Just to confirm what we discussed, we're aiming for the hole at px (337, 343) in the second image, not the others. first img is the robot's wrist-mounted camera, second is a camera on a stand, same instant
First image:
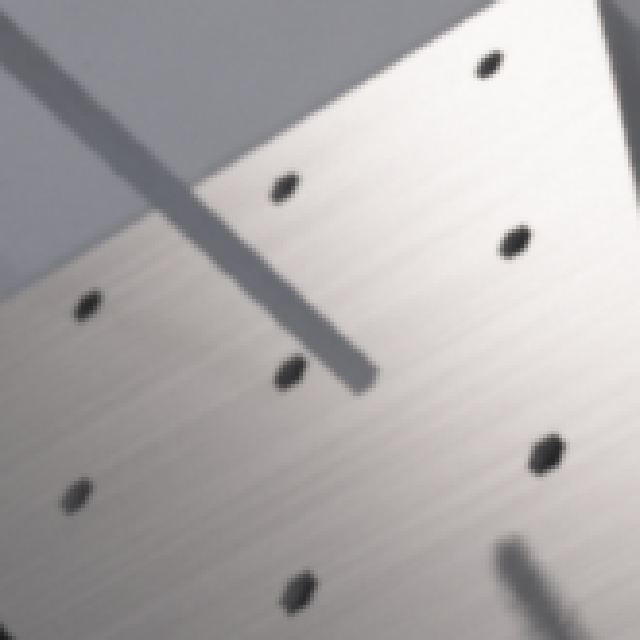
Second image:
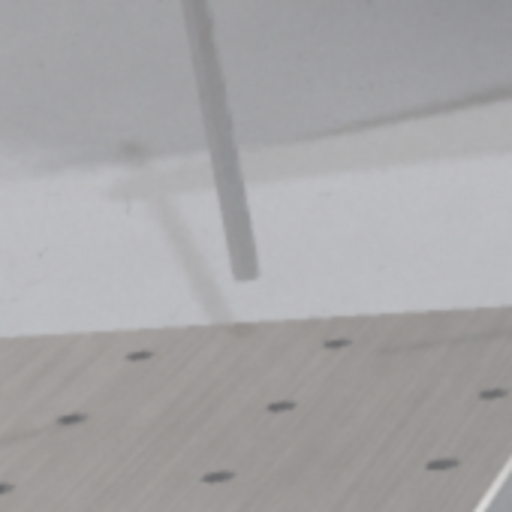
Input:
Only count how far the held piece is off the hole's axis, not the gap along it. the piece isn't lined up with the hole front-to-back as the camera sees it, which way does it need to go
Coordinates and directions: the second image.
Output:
back, away from the camera
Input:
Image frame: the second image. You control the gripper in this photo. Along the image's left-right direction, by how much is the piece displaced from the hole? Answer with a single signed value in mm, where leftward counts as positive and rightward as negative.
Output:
+8.8 mm
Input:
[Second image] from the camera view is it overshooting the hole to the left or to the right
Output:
to the left
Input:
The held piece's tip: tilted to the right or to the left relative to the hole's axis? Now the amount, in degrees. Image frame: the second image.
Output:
right, 1°
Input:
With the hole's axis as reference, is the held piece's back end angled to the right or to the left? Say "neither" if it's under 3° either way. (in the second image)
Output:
neither
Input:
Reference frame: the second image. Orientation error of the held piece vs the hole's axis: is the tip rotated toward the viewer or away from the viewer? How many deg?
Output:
toward, 1°
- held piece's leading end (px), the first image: [365, 380]
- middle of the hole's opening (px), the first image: [546, 455]
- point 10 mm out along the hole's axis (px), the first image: [475, 389]
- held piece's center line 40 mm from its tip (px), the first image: [38, 73]
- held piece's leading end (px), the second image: [247, 278]
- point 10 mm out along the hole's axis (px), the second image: [323, 259]
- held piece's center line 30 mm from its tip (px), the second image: [197, 11]
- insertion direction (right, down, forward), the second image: [0.09, 0.92, 0.39]
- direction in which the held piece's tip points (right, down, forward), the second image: [0.12, 0.92, 0.37]
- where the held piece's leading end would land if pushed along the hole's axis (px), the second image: [263, 370]
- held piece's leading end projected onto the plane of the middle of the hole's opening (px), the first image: [443, 448]
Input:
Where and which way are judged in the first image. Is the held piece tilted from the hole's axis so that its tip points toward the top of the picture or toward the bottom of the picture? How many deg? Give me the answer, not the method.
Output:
down, 1°
